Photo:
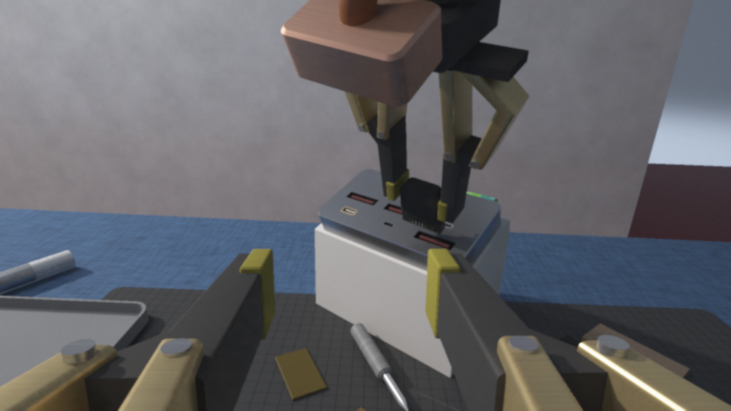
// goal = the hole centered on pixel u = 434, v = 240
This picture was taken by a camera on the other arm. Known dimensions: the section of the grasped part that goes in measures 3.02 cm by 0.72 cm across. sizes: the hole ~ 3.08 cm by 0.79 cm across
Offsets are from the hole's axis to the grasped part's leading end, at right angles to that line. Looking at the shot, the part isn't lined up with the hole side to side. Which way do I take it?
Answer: Right
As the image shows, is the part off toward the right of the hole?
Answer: No
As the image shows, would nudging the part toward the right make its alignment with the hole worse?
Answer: No
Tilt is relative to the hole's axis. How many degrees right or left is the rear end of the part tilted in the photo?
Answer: 7° right.
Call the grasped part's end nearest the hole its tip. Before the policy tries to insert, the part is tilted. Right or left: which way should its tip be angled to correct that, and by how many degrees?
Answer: Right, 7 degrees
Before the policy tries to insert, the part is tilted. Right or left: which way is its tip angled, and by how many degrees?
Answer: Left, 7 degrees
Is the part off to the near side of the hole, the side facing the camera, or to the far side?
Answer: far
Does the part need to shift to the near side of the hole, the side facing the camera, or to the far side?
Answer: near
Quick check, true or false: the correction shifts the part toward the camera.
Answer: True
